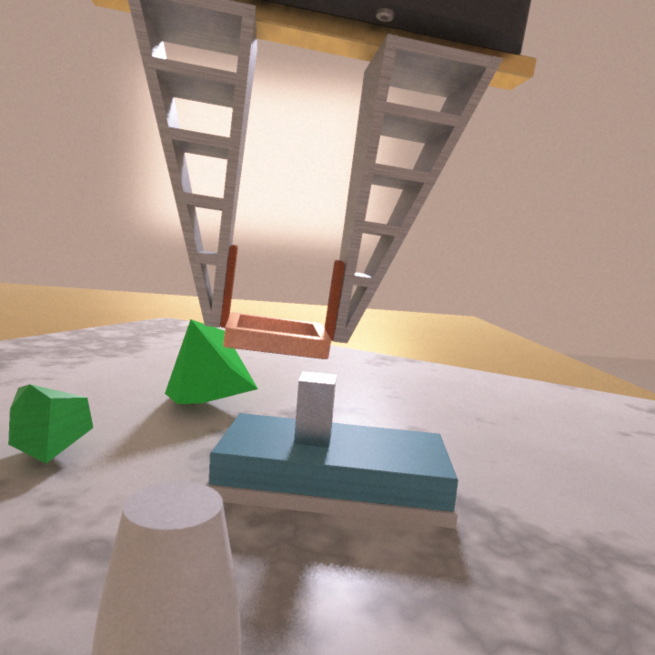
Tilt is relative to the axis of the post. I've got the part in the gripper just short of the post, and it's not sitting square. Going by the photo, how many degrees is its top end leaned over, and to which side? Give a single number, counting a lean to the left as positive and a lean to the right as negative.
-4°
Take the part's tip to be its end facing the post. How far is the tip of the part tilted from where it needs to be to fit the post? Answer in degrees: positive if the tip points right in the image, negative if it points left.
-4°
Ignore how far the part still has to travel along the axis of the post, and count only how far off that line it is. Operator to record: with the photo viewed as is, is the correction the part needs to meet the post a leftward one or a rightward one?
Rightward
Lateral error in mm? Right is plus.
-16.2 mm
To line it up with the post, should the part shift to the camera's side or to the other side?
the other side
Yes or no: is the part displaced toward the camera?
Yes
